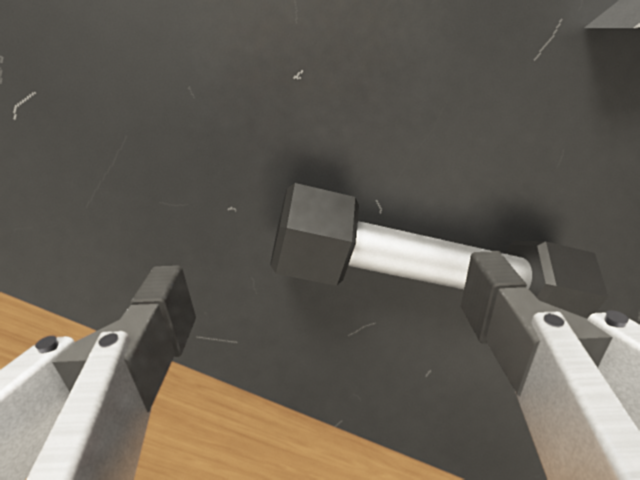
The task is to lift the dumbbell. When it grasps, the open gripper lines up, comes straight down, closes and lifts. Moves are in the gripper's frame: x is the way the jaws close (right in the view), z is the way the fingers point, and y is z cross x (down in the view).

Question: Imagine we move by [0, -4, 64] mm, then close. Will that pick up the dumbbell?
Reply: No
